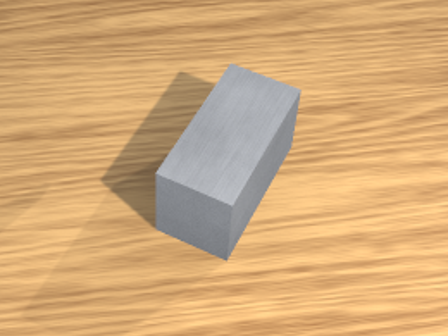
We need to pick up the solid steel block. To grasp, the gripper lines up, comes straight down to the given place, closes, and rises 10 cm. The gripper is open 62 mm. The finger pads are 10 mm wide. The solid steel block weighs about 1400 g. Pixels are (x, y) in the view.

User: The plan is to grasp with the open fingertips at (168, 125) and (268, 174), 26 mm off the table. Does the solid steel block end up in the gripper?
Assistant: Yes.
